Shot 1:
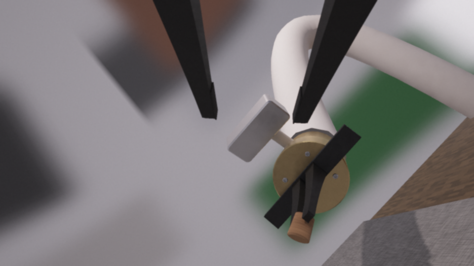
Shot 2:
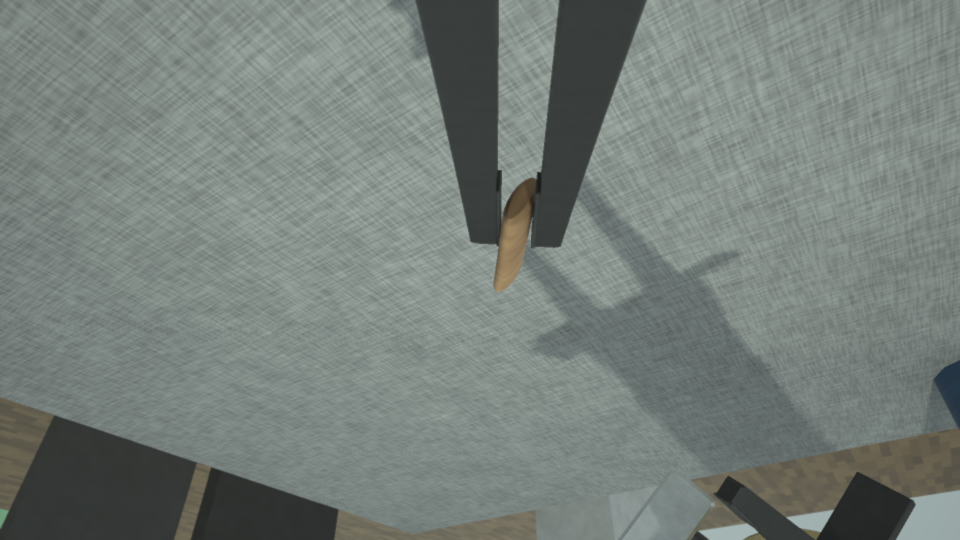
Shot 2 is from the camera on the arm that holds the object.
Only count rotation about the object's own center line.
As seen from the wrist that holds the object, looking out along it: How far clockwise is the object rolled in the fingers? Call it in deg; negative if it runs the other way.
23
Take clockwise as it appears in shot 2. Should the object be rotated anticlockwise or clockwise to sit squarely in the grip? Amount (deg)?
23° anticlockwise
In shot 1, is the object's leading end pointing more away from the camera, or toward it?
Toward
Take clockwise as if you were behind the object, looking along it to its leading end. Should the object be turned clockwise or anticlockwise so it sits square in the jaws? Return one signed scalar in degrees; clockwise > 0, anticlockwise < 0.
-23
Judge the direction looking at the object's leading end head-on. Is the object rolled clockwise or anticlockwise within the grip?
Anticlockwise
